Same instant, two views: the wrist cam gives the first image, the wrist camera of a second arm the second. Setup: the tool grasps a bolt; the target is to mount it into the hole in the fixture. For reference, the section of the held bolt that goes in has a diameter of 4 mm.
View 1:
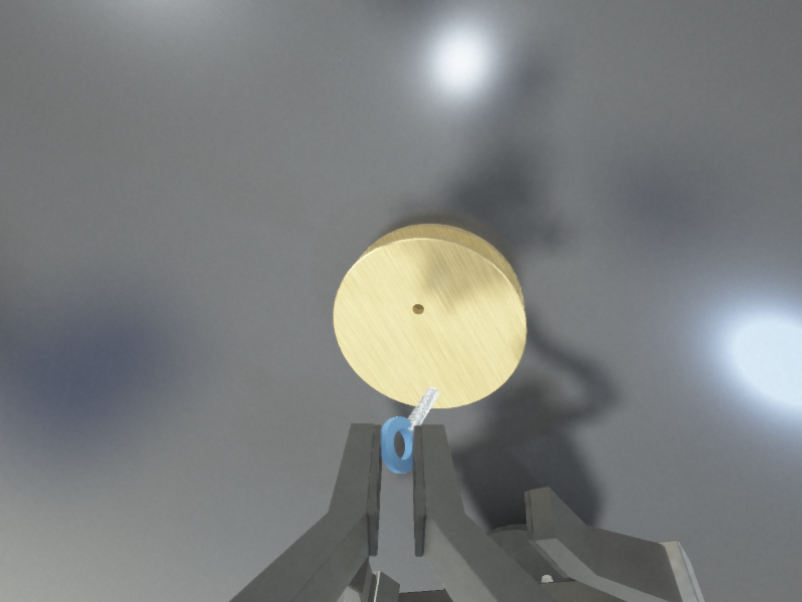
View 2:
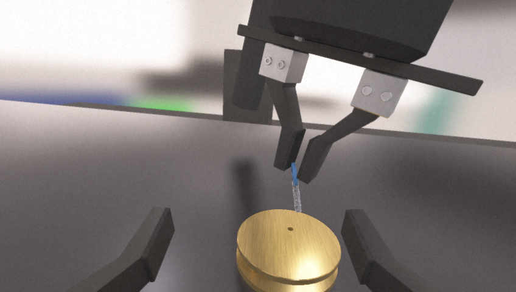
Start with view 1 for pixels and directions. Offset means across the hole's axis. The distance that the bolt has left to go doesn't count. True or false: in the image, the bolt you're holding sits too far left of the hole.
False
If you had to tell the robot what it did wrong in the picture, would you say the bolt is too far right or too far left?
I'd say it's too far right.
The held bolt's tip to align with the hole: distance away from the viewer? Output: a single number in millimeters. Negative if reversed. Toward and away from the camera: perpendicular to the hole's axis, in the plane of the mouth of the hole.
-12.5
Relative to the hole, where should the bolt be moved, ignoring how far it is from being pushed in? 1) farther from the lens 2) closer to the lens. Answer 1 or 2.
2
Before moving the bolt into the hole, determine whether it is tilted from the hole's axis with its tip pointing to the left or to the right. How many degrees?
13° right
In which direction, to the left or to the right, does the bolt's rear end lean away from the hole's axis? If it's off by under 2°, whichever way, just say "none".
Left
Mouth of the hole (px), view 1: (418,309)
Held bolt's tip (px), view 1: (433,392)
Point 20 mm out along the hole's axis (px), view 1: (407,338)
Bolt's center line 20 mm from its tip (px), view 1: (406,434)
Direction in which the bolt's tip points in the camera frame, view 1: [0.43, -0.42, 0.79]
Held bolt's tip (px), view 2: (298,211)
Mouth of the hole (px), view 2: (290,228)
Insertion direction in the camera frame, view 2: [-0.07, 0.95, 0.30]
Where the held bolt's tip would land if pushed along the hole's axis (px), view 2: (293,245)
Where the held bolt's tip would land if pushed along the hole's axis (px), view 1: (442,347)
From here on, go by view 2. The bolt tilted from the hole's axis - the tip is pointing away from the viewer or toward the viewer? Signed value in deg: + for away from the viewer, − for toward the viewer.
-5
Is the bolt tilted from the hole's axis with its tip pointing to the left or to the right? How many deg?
13° right
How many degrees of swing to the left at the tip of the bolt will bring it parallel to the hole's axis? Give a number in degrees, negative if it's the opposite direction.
13
